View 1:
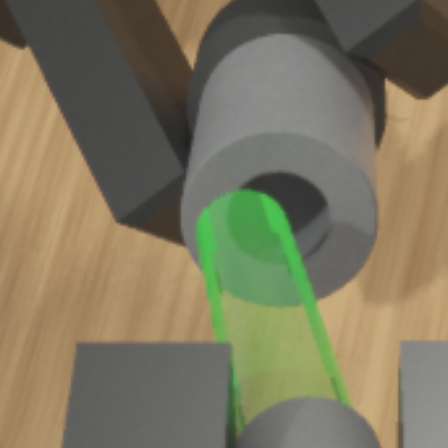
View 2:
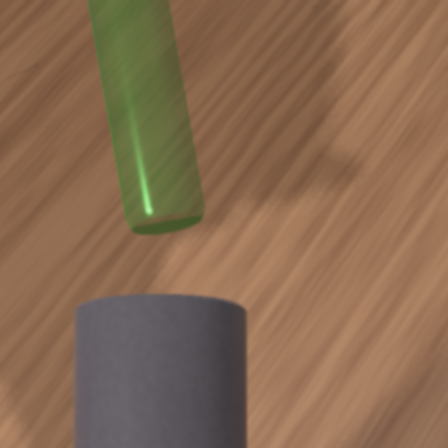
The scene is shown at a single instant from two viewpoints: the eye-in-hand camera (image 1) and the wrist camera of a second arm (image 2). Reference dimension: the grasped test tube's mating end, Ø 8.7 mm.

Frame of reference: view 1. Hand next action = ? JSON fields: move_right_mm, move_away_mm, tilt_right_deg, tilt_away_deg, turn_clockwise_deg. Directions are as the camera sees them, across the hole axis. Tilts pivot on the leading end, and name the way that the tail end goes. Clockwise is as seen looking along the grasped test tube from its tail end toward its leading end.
{"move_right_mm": 3.5, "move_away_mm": 2.5, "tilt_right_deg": -7, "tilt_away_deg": 7, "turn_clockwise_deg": 0}
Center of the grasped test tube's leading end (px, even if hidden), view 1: (241, 231)
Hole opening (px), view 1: (279, 220)
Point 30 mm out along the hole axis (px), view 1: (269, 371)
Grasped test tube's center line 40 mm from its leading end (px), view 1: (291, 411)
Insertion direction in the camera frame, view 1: [-0.01, -0.45, 0.89]
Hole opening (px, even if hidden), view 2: (160, 309)
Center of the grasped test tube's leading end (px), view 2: (167, 224)
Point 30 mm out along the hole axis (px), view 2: (160, 44)
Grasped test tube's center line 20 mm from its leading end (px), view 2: (135, 45)
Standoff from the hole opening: 8.5 mm
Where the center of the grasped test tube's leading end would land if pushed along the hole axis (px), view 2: (167, 302)
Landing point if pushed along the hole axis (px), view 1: (246, 194)
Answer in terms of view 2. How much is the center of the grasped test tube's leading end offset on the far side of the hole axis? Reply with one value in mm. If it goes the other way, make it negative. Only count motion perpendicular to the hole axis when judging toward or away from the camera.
-4.2
